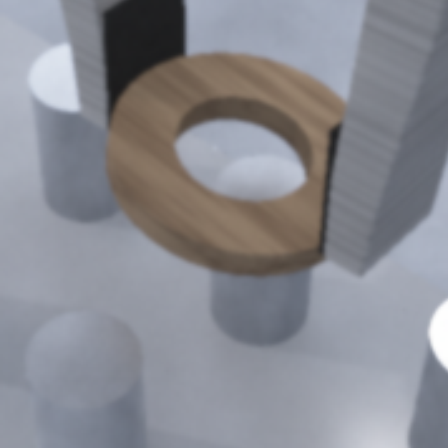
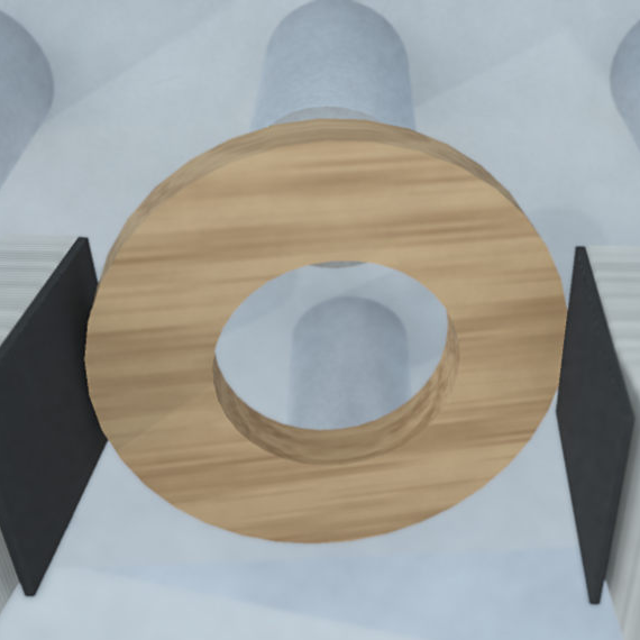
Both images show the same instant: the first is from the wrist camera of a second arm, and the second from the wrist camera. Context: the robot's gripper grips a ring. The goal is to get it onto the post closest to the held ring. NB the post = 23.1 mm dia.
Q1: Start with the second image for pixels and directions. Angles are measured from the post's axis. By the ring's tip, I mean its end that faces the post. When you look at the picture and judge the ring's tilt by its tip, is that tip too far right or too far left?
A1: The tip is too far left.

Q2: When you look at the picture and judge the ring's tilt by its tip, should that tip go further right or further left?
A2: The tip should go further right.

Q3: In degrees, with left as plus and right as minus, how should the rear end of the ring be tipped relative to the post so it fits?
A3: +7°

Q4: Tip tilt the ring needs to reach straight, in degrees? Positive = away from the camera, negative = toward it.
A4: -6°

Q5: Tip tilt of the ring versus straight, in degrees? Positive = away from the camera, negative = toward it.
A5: +6°

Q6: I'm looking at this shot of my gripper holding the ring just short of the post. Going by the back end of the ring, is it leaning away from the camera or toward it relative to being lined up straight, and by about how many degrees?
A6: Toward the camera, 6°

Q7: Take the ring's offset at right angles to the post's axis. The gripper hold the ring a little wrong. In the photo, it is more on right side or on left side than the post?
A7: Right side

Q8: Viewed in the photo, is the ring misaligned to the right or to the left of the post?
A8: Right

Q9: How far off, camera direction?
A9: 10.3 mm too far from the camera.

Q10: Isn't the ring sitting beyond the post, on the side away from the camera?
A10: Yes

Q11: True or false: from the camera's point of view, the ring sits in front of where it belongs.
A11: False
